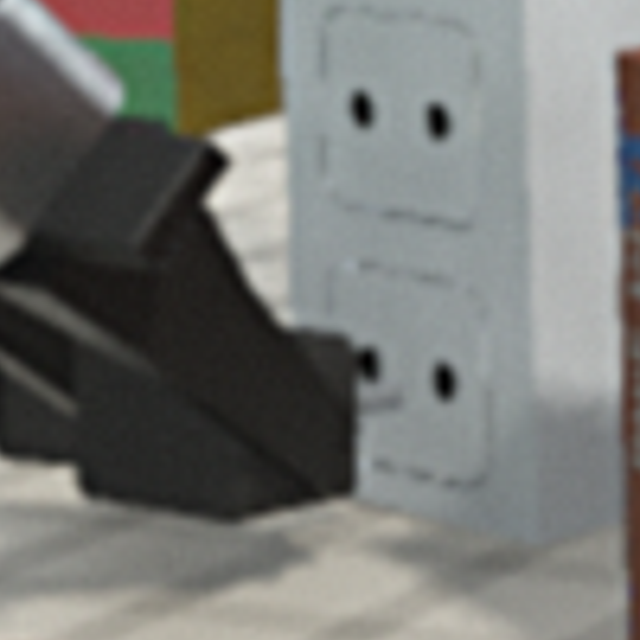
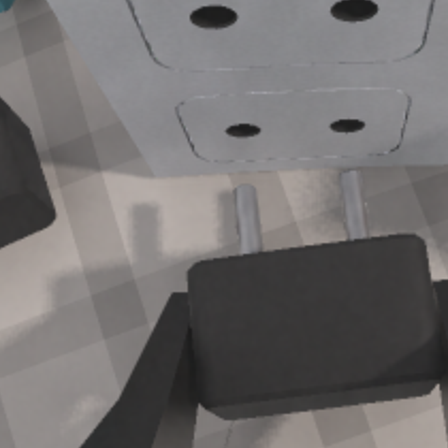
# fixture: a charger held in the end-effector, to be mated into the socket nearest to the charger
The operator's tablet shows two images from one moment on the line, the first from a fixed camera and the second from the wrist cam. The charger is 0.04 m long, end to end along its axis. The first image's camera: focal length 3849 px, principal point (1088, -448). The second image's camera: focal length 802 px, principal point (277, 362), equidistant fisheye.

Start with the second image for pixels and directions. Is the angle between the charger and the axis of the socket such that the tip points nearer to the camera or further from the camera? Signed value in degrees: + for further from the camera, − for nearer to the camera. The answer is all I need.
3

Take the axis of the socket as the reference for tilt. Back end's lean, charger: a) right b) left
a

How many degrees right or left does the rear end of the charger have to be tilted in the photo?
5° left.

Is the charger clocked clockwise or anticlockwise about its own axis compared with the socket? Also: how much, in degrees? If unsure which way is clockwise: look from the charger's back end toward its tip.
Anticlockwise, 2 degrees

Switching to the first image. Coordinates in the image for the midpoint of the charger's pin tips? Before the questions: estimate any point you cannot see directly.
(355, 388)

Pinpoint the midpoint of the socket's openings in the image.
(406, 373)

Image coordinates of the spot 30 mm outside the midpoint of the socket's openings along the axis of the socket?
(250, 410)

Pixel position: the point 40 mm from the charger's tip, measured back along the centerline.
(152, 428)

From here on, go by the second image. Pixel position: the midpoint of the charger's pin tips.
(296, 180)

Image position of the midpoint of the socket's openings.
(295, 128)

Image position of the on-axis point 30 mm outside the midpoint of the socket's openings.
(301, 288)

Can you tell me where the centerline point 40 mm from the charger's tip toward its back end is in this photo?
(324, 401)

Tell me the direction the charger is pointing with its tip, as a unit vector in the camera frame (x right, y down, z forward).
[-0.11, -0.98, 0.17]

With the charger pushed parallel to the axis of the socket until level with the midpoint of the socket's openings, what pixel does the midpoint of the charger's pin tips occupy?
(294, 129)

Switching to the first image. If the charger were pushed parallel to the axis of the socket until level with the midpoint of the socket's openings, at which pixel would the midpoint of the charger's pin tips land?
(405, 375)
